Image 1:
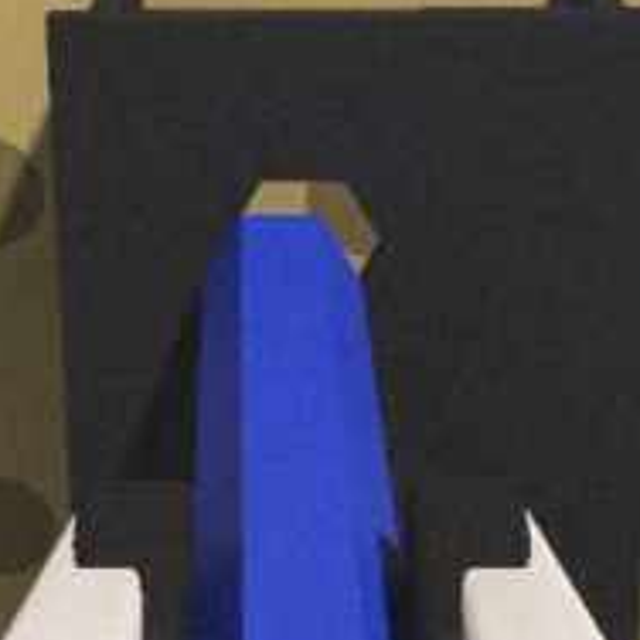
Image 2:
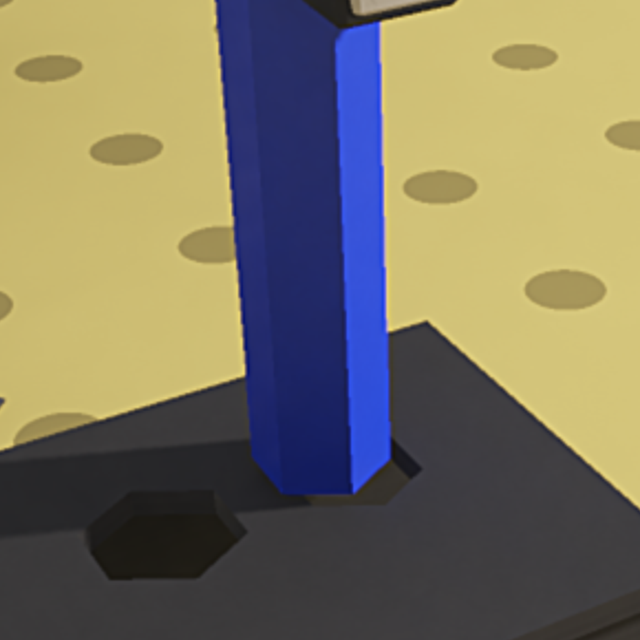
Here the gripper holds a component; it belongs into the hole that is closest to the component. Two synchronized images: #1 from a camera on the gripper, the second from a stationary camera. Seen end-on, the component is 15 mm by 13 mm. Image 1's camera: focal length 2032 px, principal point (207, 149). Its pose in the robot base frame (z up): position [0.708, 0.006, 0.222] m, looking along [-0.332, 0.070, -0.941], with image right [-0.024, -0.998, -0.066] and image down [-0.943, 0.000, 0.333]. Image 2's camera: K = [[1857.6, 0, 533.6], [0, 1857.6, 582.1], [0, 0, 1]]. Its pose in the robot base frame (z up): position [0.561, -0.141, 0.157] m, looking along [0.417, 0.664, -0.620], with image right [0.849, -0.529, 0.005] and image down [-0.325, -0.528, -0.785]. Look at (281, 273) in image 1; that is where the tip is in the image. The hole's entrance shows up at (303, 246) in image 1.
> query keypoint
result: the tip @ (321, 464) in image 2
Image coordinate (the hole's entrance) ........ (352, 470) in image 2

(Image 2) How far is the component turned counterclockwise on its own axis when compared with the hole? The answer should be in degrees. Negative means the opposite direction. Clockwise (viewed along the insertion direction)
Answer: 0
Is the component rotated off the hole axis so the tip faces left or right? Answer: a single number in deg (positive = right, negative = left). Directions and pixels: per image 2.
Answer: -1
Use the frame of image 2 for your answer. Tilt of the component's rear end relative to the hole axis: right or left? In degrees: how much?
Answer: right, 1 deg
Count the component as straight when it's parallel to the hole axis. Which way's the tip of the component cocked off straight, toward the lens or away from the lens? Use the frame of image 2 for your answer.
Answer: Away
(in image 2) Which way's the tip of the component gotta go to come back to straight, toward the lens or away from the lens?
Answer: Toward
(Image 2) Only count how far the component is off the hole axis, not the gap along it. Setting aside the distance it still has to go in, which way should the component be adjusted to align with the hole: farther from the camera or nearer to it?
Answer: Nearer
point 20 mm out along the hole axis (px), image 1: (298, 333)
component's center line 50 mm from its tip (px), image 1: (295, 539)
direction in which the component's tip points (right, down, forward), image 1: [0.01, -0.33, 0.94]
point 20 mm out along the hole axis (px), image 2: (341, 310)
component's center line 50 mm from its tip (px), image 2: (298, 30)
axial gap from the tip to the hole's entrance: 0.5 mm
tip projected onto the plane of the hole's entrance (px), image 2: (321, 467)
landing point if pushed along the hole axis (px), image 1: (281, 272)
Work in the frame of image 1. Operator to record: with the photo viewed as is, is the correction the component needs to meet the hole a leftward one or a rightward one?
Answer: Rightward
